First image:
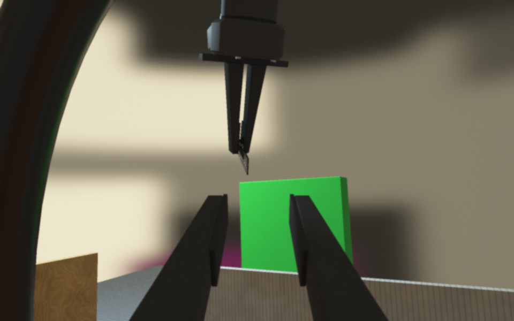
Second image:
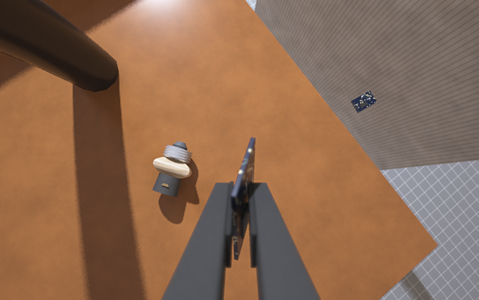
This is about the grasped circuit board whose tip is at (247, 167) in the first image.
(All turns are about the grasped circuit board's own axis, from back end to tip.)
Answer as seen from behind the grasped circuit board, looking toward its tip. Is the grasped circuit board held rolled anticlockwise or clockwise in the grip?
Clockwise
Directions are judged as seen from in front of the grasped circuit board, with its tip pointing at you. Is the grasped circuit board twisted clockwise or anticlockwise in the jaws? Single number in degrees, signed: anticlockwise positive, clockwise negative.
15
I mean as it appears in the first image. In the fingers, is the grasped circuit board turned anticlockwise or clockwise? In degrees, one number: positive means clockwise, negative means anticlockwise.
-15
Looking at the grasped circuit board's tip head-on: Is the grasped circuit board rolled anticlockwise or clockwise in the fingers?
Anticlockwise
